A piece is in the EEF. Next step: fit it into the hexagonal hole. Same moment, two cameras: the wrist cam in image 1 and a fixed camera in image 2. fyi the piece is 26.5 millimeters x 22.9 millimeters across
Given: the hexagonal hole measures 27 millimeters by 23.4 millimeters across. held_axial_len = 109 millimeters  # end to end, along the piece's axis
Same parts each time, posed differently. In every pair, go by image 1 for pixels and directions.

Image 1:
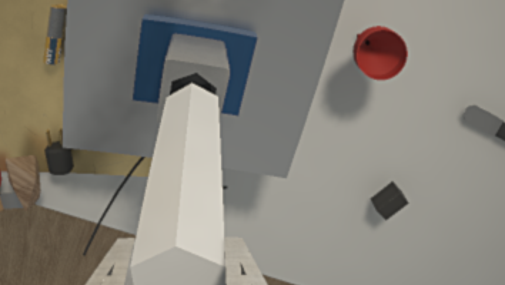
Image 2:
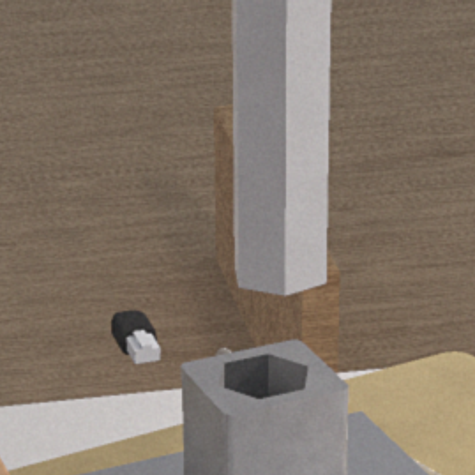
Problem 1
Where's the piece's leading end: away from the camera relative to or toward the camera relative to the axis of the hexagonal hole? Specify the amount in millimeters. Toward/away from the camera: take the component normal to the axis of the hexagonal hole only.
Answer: 4.7 mm toward

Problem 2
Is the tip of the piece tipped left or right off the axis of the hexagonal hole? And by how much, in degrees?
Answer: 1 degree right

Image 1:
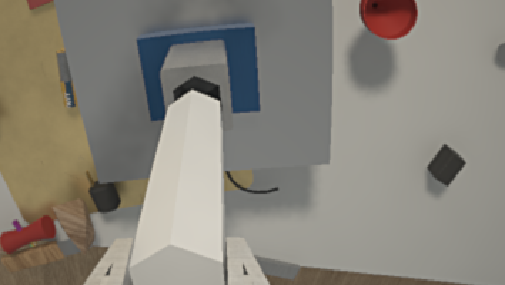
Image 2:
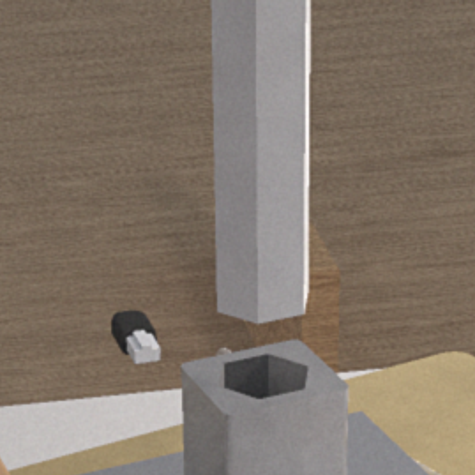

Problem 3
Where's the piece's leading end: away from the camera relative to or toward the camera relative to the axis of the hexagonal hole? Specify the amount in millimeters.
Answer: 0.2 mm away

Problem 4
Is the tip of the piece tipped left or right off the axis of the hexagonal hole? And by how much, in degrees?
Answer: 0 degrees

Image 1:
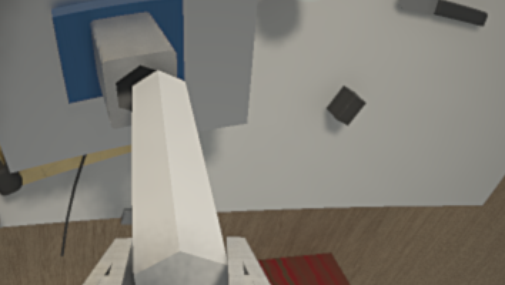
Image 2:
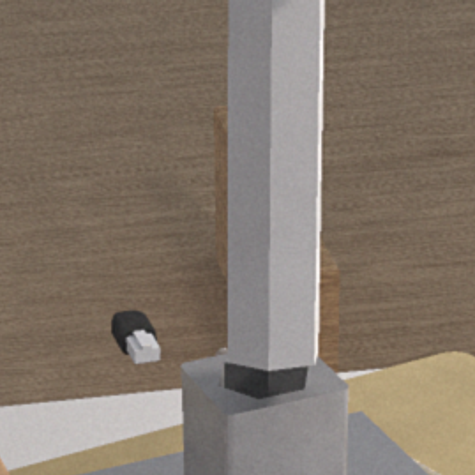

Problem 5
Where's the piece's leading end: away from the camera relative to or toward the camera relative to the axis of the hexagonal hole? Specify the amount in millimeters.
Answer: 1.8 mm away

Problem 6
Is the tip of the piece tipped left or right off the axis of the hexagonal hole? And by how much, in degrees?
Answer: 8 degrees right

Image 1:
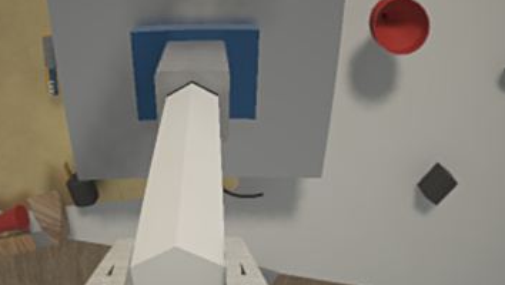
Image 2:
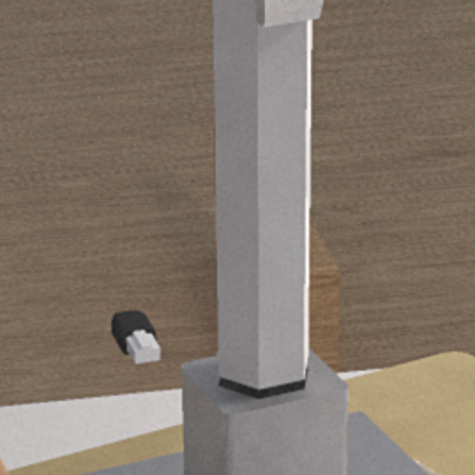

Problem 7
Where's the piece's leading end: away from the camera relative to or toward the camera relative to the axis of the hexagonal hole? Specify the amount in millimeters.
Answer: 0.0 mm

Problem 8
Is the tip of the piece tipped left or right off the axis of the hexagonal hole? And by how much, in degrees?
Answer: 0 degrees
